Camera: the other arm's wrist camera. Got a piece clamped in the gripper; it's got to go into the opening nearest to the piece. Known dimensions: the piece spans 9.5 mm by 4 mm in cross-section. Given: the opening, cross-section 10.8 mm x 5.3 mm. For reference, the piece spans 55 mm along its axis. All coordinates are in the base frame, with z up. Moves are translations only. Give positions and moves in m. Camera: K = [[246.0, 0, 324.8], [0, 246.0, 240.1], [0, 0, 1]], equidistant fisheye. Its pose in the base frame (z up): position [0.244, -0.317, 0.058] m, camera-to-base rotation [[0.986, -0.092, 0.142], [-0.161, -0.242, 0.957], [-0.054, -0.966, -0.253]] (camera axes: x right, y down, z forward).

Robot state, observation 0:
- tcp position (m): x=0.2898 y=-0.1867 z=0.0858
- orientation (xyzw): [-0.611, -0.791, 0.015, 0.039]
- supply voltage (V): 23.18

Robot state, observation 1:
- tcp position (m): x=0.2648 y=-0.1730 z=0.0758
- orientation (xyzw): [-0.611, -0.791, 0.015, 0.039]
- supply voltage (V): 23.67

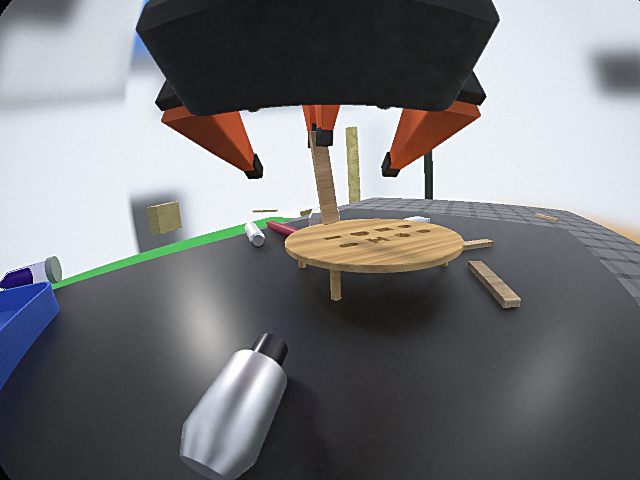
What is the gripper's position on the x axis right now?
0.2648
